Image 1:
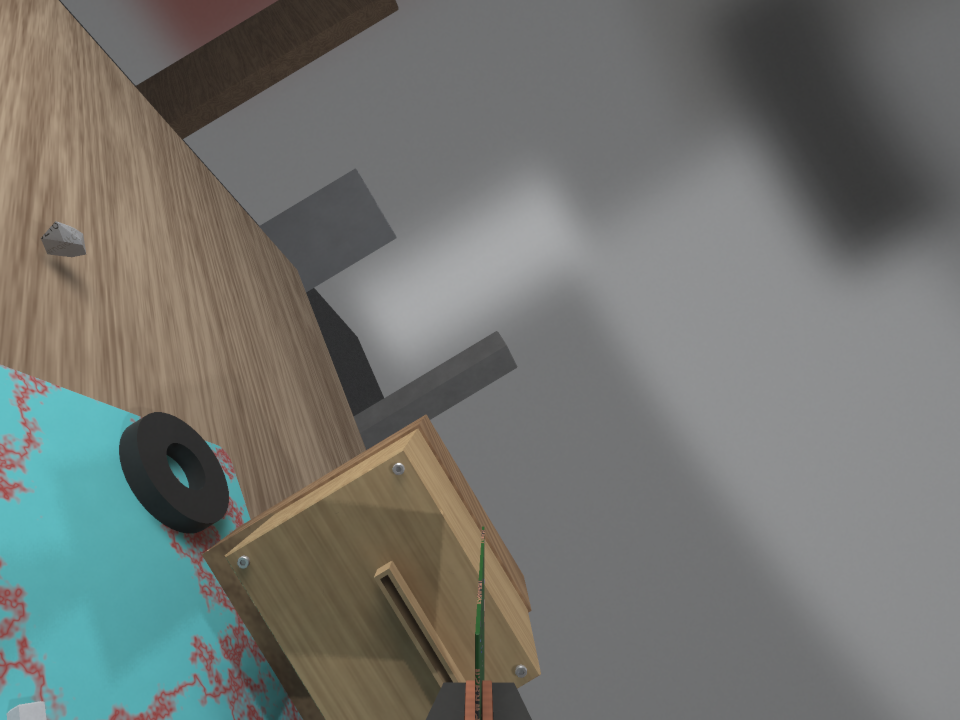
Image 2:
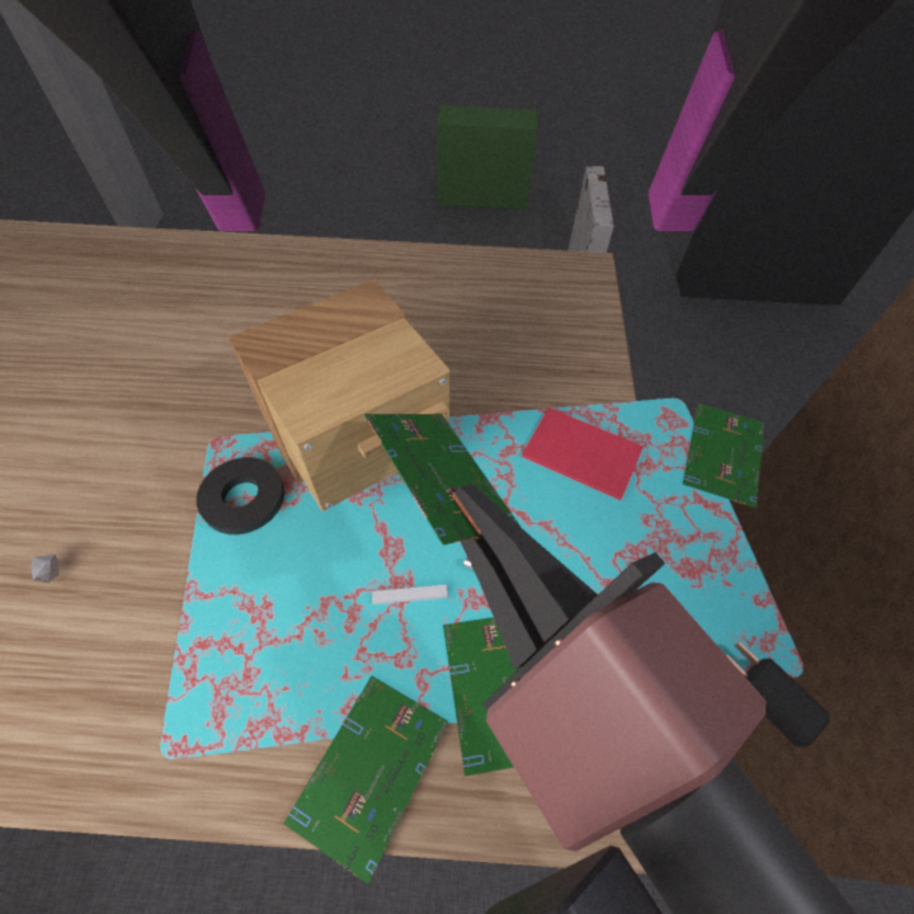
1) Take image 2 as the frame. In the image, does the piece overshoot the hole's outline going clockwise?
Yes.
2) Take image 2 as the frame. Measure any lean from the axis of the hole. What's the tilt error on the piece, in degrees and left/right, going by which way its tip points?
4° right
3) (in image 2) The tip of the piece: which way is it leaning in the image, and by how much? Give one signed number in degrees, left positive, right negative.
-4°
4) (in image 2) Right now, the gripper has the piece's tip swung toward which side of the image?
Right
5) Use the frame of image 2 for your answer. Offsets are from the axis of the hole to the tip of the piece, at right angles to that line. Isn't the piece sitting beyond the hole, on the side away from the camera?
No
